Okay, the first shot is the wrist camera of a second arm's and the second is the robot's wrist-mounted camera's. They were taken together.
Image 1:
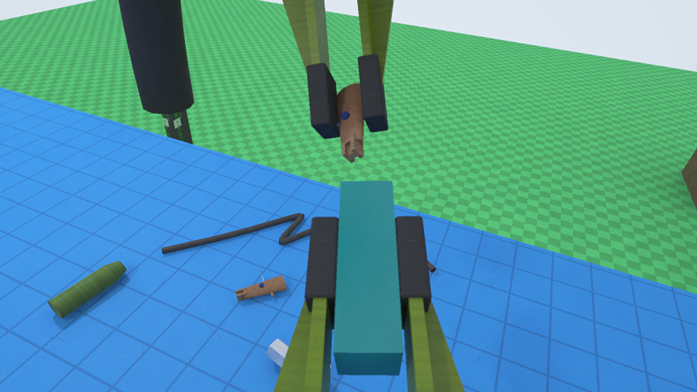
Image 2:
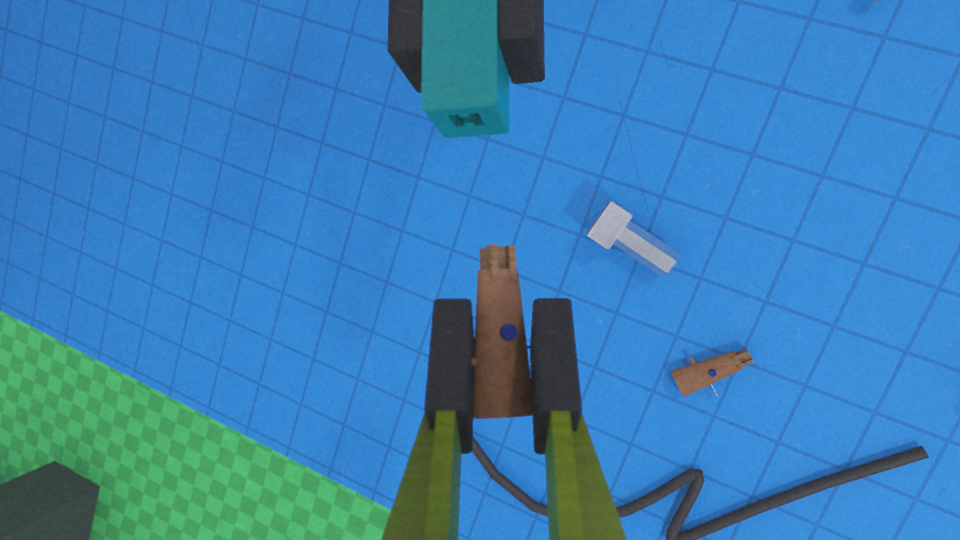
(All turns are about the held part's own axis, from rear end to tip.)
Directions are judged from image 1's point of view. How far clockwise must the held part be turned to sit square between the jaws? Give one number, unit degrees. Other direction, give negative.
26
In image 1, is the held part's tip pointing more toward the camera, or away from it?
toward
